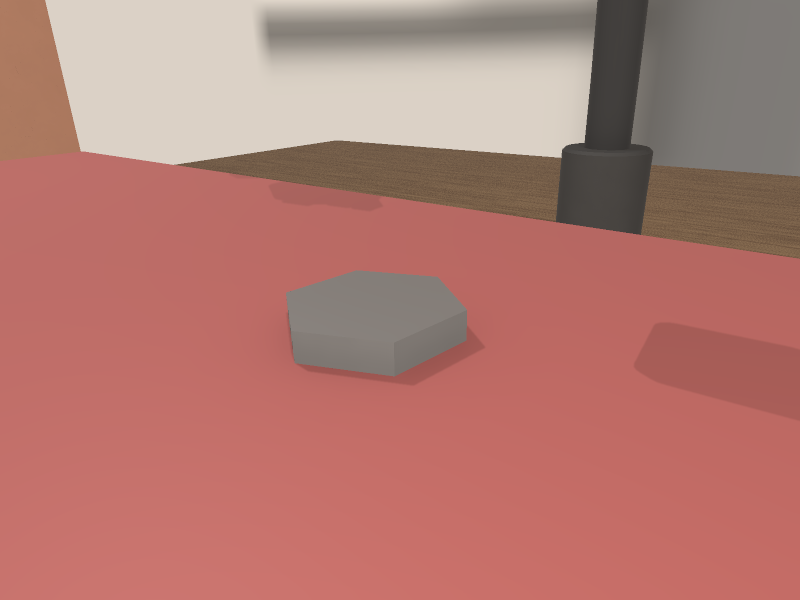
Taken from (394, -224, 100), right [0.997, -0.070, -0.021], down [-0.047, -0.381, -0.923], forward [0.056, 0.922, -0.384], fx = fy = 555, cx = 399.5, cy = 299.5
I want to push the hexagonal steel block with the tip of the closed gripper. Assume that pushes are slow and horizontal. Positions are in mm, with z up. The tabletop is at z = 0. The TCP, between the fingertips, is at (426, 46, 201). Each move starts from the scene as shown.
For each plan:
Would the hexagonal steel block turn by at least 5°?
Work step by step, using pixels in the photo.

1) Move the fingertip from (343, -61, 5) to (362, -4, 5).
Center of mass: (373, 315)
Path: (218, 384) to (293, 313)
Looking along the push, its line passes 35 mm left of the center of mass.
Pushing on the left turns it clockwise.
Answer: Yes.

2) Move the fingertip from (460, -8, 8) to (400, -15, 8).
Center of mass: (373, 315)
Path: (523, 299) to (383, 312)
The line of the push goes through the center of mass.
That leaves almost no lever to turn it.
Answer: No.
